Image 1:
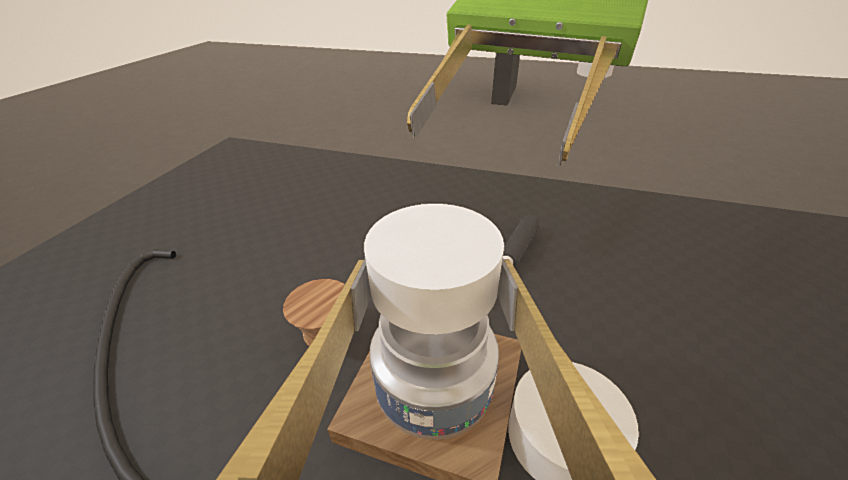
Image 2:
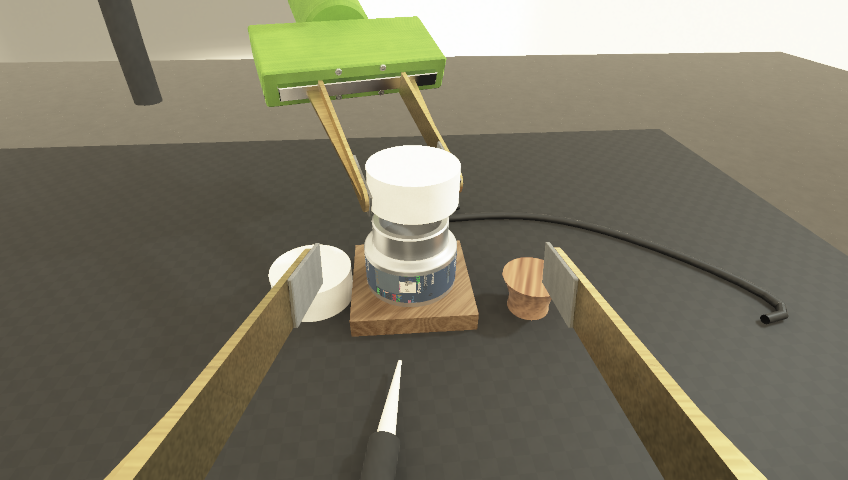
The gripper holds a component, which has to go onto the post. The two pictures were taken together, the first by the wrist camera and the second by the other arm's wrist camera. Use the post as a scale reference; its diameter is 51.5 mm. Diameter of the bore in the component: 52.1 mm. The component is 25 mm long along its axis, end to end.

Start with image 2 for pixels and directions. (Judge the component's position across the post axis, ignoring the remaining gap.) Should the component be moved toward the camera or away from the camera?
away from the camera

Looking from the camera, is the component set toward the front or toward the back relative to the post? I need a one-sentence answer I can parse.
It is set toward the front.

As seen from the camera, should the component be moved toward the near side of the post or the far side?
far

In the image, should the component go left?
Yes

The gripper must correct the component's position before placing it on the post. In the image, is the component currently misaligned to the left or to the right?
To the right
